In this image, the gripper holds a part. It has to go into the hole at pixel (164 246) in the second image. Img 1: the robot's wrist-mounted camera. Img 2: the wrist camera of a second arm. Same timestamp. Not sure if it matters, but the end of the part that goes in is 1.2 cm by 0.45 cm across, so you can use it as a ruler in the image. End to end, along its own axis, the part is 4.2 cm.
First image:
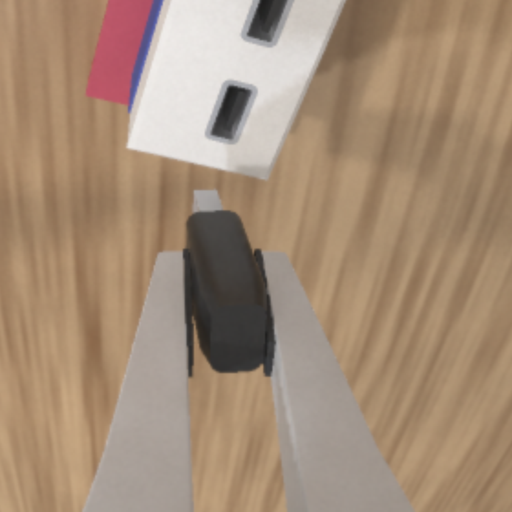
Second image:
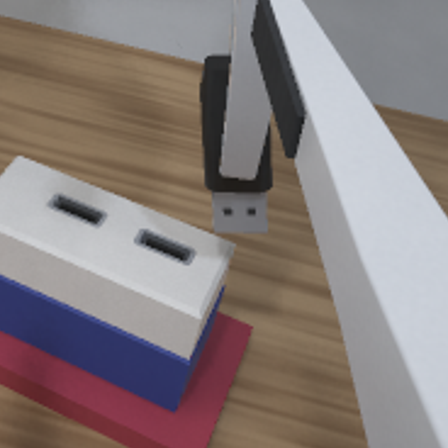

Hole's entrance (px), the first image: (230,112)
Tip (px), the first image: (204,218)
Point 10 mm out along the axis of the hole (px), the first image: (233,142)
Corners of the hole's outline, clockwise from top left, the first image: (228,83), (252,90), (232,140), (209,134)
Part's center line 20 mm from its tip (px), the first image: (218,268)
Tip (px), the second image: (240,228)
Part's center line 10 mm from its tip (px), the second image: (238,190)
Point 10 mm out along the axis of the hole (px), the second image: (173,214)
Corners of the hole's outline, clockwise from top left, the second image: (144,231), (192,251), (186,262), (137,242)
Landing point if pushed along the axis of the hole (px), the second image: (225,274)
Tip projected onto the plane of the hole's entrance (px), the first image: (203,172)
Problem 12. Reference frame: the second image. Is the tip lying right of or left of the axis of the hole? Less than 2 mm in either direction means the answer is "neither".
Right
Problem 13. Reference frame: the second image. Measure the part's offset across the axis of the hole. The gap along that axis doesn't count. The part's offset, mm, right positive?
15.4 mm
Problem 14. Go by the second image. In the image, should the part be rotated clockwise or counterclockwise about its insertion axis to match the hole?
clockwise
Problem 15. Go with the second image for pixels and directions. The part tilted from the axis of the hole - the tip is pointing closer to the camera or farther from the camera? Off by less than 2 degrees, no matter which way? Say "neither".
Closer
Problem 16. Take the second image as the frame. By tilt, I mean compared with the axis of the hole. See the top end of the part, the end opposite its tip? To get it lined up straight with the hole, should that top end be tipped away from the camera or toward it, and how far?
Toward the camera, 3 degrees.
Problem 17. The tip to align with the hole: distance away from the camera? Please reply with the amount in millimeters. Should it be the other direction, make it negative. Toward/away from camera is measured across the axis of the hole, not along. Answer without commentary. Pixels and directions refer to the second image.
+2.6
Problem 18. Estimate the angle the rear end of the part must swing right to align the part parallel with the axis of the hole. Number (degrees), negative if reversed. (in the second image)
+16
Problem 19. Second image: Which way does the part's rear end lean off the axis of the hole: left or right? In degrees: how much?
16 degrees left
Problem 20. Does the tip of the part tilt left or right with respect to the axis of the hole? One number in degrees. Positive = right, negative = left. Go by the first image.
-7
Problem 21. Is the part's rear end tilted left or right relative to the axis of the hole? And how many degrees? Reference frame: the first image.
7 degrees right
